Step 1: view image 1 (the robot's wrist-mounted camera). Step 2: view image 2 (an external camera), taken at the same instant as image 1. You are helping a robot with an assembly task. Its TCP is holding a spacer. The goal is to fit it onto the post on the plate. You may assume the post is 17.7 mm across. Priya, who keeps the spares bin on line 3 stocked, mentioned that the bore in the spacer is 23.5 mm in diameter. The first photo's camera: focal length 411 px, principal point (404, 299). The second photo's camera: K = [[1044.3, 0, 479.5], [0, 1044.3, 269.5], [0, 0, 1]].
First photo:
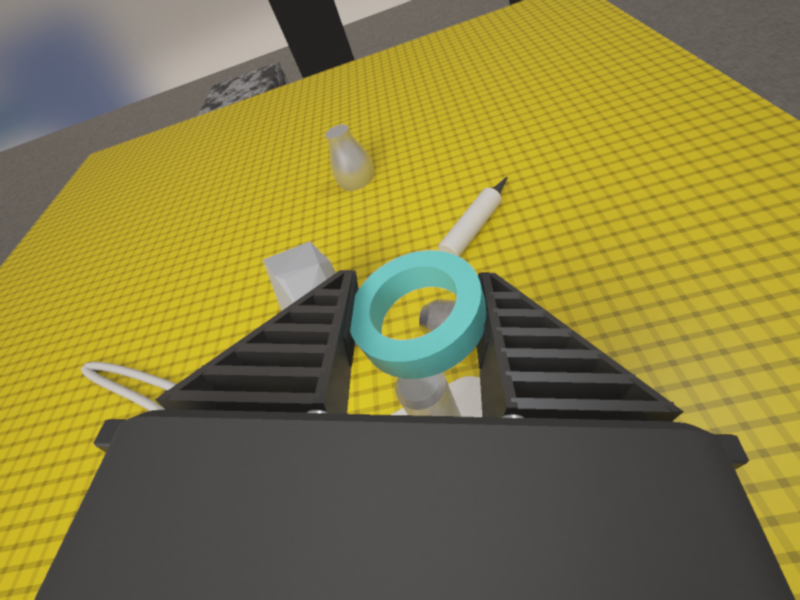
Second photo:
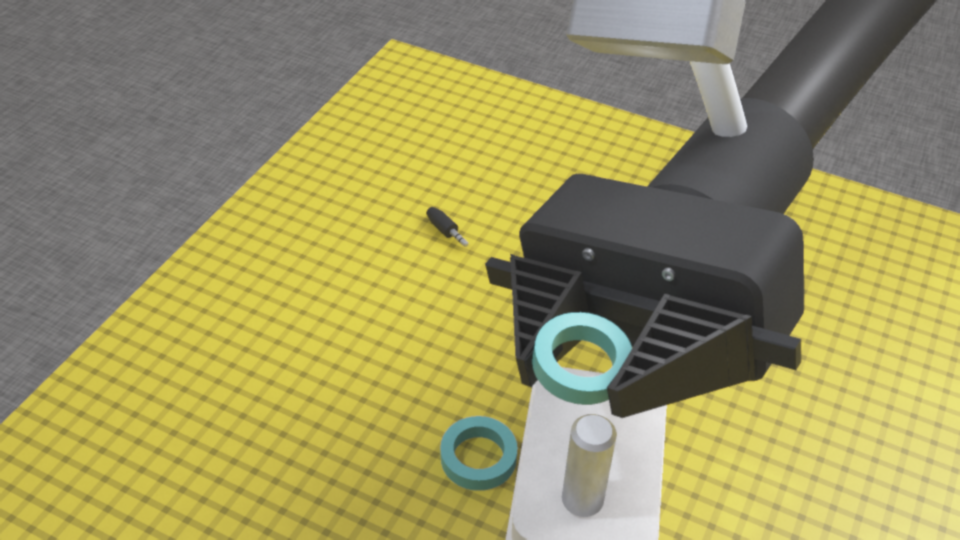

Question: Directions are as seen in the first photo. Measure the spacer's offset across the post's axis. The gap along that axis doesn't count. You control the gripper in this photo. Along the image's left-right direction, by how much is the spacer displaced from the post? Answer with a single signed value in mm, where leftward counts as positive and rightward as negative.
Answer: -8.7 mm
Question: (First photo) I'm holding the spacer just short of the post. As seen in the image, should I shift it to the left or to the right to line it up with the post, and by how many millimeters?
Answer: To the left, 8.7 mm
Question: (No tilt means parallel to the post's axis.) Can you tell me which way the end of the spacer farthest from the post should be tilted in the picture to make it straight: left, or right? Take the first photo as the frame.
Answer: Right
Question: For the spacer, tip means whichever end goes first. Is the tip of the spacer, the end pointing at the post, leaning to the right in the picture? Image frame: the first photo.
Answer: Yes
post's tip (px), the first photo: (418, 382)
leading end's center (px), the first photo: (422, 320)
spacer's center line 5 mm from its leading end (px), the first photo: (416, 309)
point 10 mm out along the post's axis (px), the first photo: (410, 367)
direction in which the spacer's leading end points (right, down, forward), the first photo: [0.33, 0.61, 0.72]
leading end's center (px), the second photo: (580, 365)
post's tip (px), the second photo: (594, 429)
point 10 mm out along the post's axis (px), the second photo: (596, 414)
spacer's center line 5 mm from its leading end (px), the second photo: (582, 357)
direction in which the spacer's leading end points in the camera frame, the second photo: [-0.07, 0.67, 0.74]
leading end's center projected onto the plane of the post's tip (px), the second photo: (573, 418)
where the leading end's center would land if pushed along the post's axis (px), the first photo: (446, 378)
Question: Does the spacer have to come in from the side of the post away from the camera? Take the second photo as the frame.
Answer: Yes
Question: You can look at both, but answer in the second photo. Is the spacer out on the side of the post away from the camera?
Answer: Yes
